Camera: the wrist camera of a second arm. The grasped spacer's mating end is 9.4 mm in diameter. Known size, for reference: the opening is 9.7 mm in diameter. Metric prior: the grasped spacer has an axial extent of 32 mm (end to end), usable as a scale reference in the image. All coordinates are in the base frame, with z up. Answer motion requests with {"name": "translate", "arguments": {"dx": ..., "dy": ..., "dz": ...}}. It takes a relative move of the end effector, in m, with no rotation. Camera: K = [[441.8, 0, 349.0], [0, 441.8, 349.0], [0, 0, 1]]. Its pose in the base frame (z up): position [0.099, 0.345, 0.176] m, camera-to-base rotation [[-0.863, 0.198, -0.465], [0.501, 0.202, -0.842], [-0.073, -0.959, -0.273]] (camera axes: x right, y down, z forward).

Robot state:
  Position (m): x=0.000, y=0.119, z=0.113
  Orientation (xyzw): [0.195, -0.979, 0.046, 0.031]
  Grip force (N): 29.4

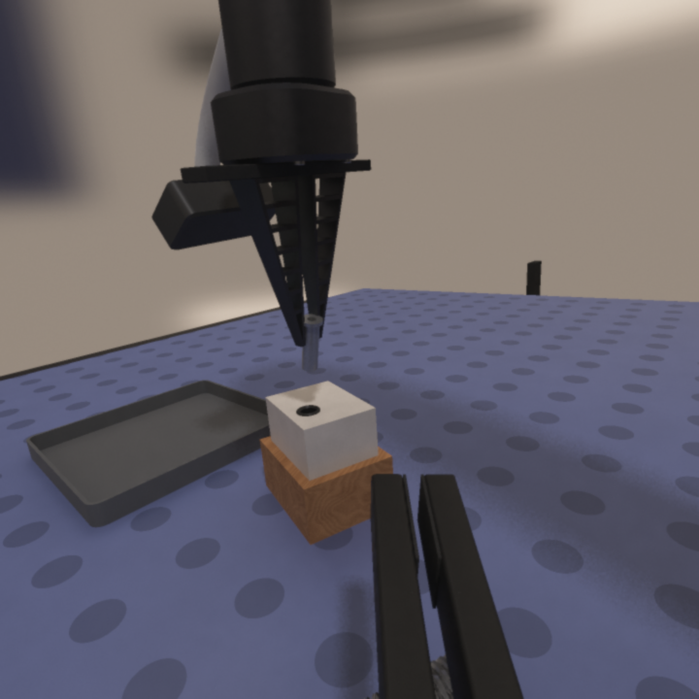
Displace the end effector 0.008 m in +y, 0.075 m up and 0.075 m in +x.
{"name": "translate", "arguments": {"dx": 0.075, "dy": 0.008, "dz": 0.075}}
